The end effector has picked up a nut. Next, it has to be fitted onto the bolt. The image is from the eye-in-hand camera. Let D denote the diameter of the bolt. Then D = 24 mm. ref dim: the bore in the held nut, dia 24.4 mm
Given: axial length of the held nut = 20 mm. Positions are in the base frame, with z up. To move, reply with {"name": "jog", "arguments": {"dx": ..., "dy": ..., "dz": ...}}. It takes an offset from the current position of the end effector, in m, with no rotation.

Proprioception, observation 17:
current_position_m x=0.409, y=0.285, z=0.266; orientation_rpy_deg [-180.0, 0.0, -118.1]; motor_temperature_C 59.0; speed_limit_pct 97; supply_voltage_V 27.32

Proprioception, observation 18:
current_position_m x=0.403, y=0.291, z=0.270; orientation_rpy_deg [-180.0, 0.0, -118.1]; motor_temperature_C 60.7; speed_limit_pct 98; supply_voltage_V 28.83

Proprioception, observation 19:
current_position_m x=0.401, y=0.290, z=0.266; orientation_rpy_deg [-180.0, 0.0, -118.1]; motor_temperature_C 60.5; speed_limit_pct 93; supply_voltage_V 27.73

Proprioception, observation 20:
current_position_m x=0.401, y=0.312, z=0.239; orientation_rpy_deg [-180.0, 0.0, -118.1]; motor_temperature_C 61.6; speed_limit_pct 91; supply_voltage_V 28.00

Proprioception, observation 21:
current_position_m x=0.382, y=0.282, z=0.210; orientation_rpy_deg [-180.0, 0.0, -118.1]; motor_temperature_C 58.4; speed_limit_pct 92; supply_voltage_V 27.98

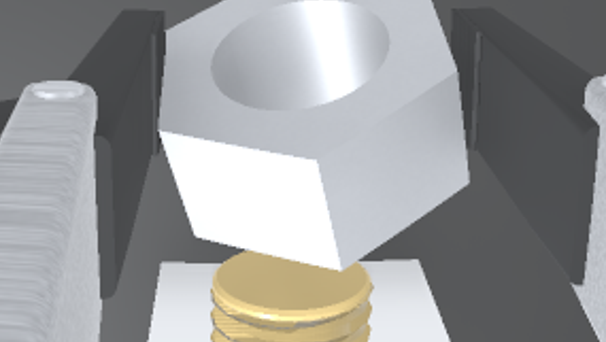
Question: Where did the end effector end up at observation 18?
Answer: x=0.403, y=0.291, z=0.270
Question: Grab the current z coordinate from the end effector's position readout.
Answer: 0.210 m
